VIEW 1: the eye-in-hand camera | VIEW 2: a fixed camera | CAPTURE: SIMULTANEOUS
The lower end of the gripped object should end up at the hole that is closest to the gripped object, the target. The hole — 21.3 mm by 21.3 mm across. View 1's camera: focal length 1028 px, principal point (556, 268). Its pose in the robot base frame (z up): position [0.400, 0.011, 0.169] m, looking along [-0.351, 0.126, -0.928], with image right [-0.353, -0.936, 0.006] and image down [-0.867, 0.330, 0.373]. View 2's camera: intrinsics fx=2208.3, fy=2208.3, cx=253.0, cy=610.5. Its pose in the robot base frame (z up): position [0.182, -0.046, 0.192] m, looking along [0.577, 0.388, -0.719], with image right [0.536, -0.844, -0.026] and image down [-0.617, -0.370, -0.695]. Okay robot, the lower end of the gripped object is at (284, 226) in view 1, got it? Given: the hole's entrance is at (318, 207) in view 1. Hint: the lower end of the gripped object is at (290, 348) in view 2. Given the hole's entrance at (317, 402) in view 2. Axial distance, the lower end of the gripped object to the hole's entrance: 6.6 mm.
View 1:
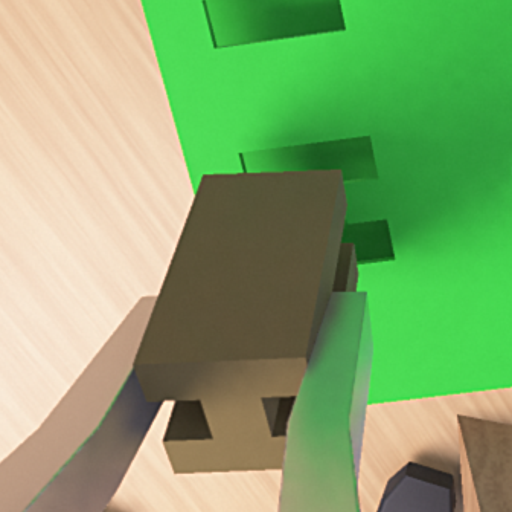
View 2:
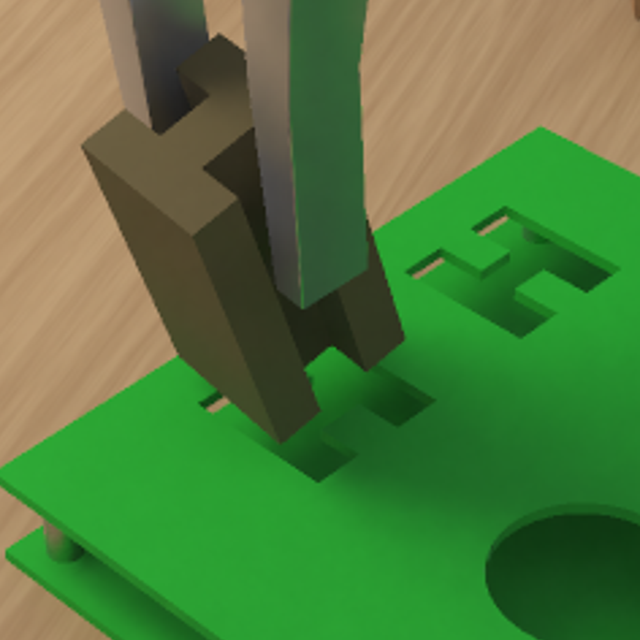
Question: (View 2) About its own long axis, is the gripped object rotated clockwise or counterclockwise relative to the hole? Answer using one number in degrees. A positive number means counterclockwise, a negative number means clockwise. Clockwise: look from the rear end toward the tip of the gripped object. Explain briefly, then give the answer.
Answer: Across its tip, its midline runs from (228, 400) to (352, 296)
Matched to the hole, that would run from (235, 405) to (345, 291)
So it's rolled about 7° clockwise
=> -7
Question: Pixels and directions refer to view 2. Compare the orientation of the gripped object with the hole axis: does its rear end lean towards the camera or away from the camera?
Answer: Towards
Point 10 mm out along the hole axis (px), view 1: (305, 228)
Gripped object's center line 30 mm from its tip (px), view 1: (250, 362)
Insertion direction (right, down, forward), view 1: [-0.01, -0.37, 0.93]
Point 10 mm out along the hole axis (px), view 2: (316, 339)
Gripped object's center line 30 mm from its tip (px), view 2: (229, 190)
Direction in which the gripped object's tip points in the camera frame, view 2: [0.25, 0.50, 0.83]
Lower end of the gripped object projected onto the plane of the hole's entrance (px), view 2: (291, 388)
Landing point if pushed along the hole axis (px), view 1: (293, 212)
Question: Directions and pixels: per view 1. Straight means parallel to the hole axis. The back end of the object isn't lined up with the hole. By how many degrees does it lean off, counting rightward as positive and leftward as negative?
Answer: +3°
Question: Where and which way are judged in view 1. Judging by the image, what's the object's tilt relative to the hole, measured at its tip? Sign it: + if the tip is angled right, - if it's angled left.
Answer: -3°
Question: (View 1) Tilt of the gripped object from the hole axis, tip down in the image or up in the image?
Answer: Up
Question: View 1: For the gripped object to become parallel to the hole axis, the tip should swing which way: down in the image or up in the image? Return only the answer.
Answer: Down
